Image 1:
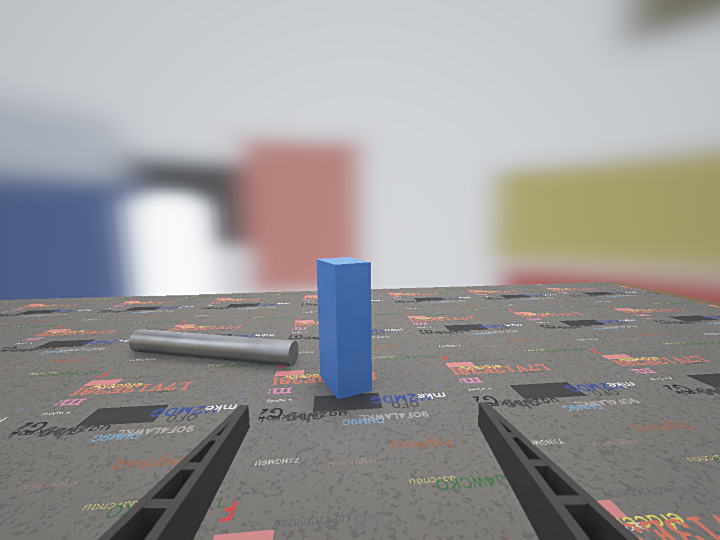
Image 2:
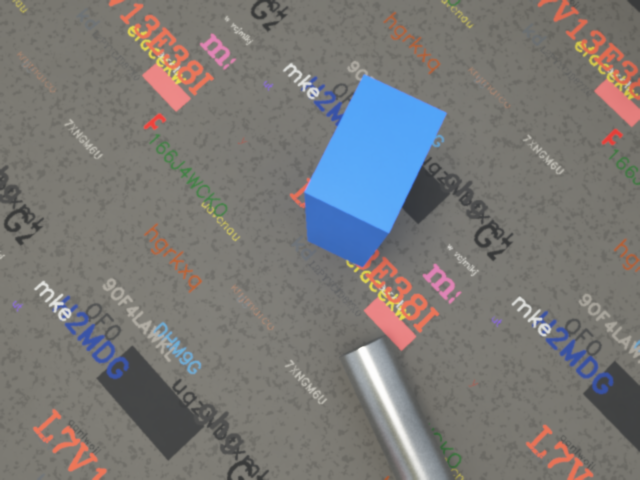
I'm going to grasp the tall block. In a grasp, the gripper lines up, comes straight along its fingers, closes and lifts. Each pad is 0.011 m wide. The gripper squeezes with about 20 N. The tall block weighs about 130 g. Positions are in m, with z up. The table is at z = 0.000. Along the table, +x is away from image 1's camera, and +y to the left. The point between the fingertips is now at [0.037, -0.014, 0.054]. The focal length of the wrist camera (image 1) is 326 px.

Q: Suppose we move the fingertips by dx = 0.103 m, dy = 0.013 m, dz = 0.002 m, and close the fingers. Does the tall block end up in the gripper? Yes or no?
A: No

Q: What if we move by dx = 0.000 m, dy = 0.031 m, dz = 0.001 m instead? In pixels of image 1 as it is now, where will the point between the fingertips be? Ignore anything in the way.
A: [293, 413]
